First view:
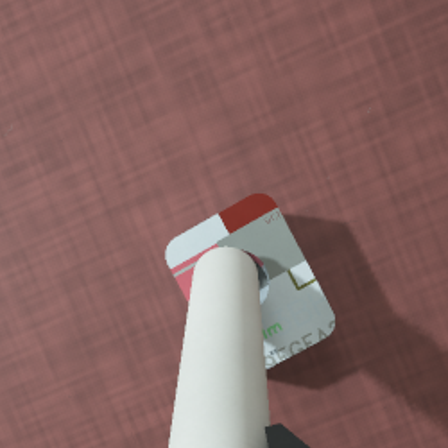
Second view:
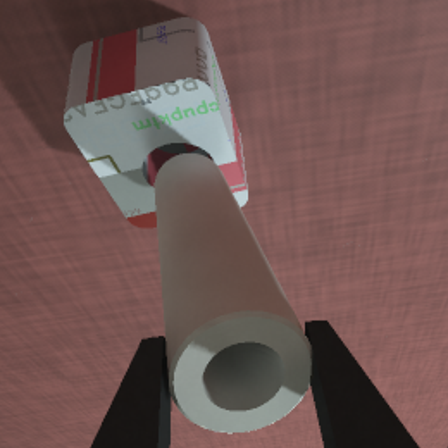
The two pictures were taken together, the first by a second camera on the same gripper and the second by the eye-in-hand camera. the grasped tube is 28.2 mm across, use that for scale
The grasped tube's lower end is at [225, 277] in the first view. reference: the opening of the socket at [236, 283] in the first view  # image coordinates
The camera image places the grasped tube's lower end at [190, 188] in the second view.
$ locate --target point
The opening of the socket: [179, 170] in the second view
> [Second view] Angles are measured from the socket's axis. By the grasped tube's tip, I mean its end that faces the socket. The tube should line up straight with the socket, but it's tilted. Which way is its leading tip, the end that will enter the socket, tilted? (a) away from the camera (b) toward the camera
a
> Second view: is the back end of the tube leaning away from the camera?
no
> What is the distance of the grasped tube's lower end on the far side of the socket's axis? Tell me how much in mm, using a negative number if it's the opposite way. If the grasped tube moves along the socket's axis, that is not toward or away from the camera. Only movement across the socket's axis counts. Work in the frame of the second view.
3
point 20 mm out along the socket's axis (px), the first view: [234, 278]
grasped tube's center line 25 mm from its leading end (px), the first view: [224, 304]
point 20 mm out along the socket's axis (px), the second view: [180, 208]
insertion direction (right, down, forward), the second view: [-0.11, -0.82, 0.57]
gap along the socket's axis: 7 mm
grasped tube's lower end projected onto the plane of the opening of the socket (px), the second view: [189, 174]
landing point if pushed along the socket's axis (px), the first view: [226, 279]
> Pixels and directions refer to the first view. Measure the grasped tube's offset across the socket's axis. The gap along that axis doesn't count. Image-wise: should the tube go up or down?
Down
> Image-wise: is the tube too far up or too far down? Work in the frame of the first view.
Too far up
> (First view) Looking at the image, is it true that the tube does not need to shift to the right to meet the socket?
No
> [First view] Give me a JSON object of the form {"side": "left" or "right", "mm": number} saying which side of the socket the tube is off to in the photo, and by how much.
{"side": "left", "mm": 4}
